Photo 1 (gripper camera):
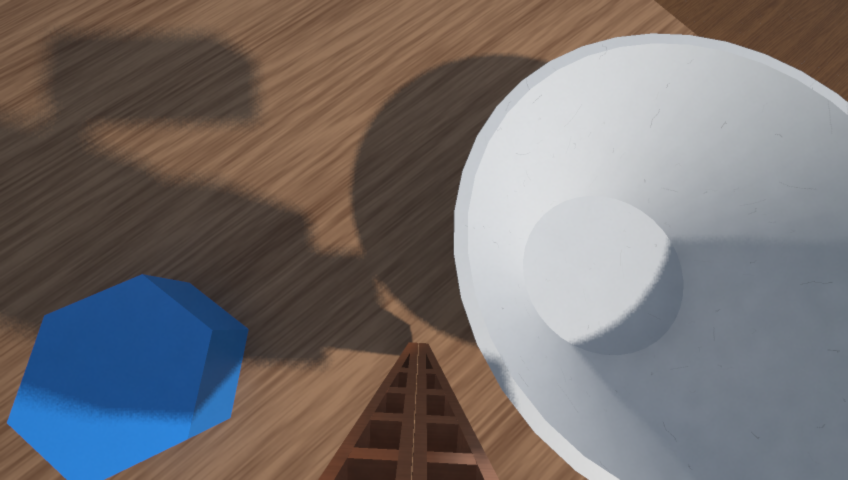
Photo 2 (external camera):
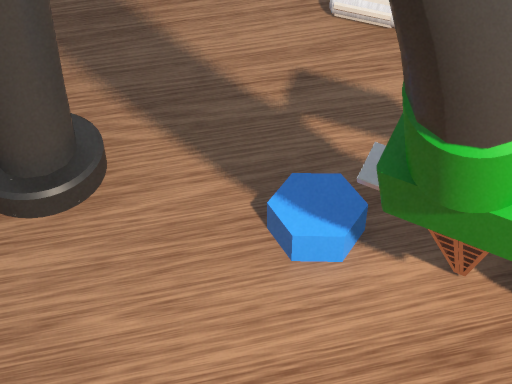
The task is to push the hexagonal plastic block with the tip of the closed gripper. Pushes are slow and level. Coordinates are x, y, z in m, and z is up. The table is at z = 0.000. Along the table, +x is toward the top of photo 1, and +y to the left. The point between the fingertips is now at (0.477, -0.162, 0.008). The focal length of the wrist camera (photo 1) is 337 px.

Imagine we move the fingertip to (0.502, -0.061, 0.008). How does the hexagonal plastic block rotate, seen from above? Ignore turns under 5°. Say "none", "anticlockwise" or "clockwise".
anticlockwise

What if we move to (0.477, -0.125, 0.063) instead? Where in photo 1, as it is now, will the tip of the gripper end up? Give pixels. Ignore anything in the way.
(233, 381)
